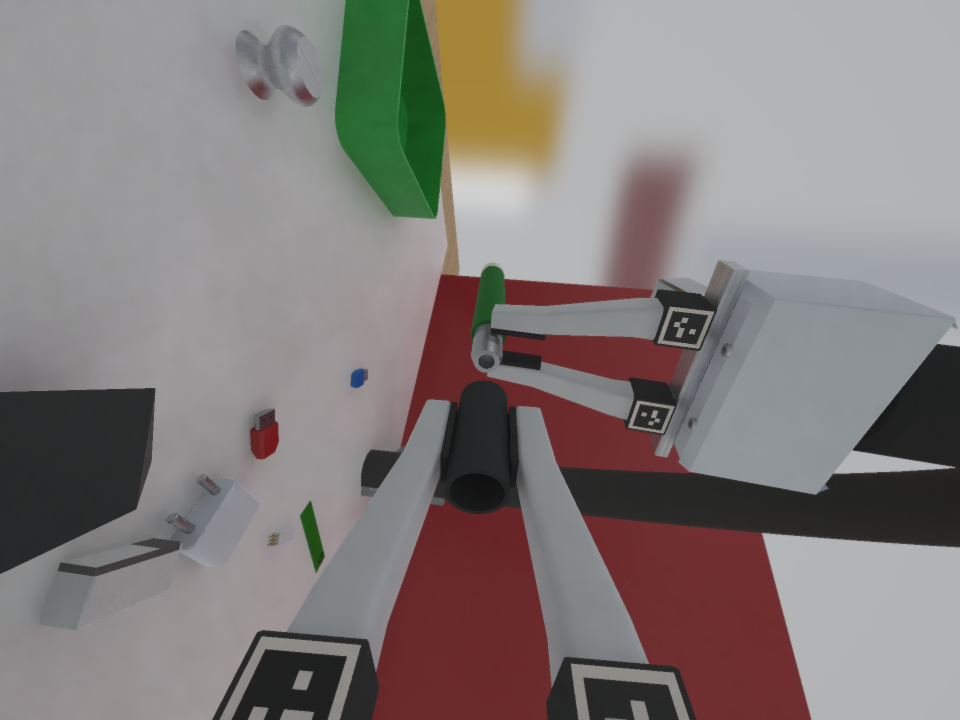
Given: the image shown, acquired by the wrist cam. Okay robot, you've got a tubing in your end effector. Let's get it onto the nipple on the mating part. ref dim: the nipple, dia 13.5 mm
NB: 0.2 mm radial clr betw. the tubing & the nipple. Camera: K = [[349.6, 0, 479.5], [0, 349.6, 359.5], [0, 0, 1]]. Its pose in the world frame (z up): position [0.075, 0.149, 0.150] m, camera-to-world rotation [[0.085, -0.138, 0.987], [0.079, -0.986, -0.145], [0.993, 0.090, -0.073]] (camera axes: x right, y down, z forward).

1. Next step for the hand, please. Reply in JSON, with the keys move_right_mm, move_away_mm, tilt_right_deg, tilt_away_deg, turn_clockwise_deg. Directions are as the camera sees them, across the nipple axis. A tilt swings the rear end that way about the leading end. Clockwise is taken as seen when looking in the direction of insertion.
{"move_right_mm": 0.0, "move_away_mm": 0.0, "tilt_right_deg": 0, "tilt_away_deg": 0, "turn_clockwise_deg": 0}
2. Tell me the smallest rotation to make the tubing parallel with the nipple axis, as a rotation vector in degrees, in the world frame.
[0, 0, 0]
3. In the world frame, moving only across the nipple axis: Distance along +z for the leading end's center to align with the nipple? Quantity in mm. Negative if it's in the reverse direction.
0.0
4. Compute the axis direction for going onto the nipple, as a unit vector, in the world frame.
[0.93, 0.37, -0.06]
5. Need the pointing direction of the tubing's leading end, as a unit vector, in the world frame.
[0.93, 0.37, -0.06]
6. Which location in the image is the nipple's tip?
(486,361)
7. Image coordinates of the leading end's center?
(483,399)
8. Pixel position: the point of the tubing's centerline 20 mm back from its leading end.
(480,439)
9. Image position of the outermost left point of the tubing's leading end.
(460,397)
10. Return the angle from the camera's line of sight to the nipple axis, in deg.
30
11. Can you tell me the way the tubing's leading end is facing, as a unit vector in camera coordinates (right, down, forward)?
[0.05, -0.50, 0.86]
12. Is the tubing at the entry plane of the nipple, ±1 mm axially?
no
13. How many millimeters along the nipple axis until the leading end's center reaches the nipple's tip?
25.9 mm
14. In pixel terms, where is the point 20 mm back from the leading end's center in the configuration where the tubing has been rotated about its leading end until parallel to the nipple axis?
(480,439)
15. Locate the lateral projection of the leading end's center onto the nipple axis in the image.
(483,399)
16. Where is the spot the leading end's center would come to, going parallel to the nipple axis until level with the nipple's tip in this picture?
(486,361)
